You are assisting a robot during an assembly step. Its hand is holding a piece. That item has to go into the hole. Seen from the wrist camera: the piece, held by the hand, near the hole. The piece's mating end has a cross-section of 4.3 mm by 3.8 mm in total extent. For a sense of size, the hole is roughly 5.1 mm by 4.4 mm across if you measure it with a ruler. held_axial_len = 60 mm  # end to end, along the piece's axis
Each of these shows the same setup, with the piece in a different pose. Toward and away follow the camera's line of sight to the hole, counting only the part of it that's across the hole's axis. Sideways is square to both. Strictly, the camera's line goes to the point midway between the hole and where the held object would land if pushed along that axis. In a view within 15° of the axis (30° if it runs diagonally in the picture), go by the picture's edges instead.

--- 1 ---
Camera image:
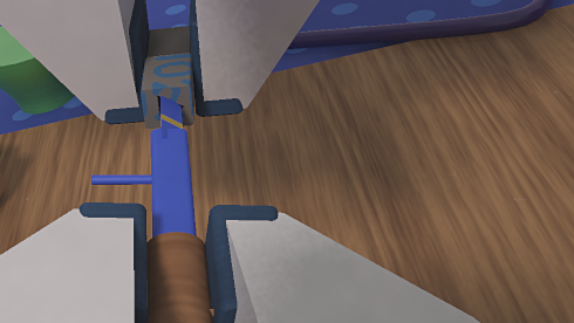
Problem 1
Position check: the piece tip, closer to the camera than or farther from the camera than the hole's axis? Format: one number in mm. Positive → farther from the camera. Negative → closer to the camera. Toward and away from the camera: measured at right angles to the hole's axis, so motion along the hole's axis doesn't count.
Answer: -1.3

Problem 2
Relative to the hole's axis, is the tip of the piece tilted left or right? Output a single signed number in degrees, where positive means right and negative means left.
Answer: -4
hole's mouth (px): (167, 108)
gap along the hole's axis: 0.3 mm

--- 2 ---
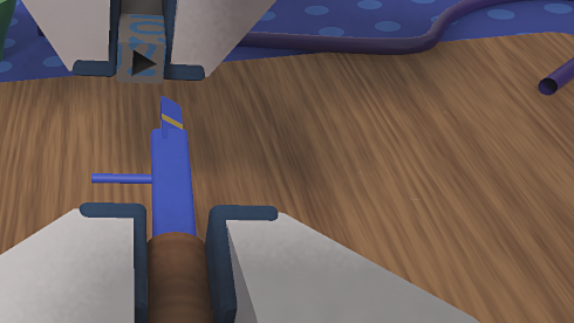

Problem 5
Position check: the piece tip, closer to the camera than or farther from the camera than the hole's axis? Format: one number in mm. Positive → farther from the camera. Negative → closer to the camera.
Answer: 2.2

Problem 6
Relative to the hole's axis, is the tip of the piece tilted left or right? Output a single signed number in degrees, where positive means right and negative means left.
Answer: 0
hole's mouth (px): (140, 63)
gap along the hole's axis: 11.0 mm

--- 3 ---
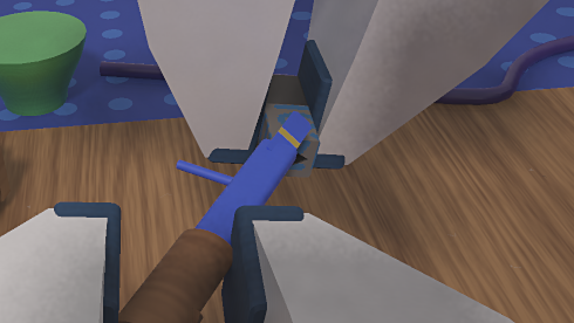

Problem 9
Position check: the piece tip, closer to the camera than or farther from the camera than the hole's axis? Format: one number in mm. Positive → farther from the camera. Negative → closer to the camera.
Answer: -8.0

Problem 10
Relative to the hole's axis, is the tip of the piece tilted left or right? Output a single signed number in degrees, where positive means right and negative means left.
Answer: 26
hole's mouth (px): (290, 158)
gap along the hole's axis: 0.5 mm

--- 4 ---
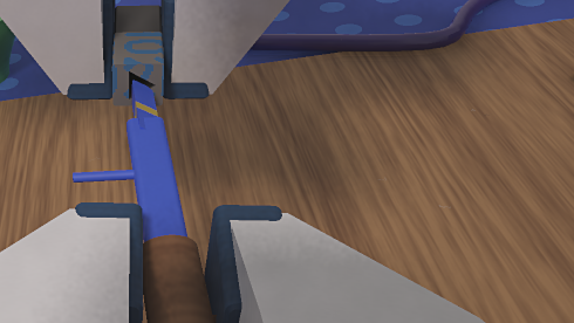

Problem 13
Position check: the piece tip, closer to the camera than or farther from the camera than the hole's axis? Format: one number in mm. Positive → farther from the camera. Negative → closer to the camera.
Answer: 0.0

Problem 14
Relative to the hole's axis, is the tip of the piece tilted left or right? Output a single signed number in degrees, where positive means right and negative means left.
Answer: -6
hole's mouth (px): (137, 85)
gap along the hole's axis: 0.3 mm
